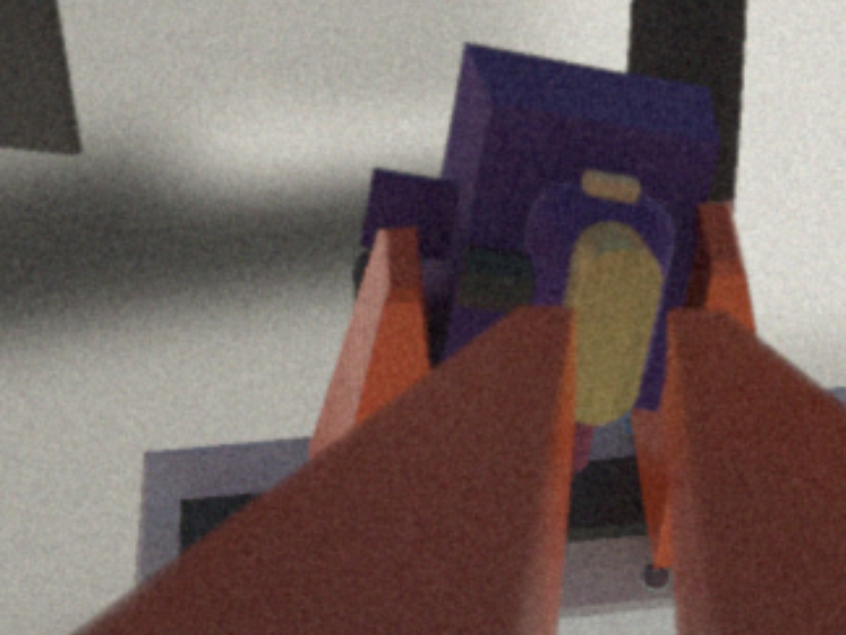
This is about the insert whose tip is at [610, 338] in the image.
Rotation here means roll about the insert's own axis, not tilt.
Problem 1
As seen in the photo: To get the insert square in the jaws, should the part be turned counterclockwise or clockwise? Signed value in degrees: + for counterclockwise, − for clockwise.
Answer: 15
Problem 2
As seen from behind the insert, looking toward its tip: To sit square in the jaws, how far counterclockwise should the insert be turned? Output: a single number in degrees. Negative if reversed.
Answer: -15
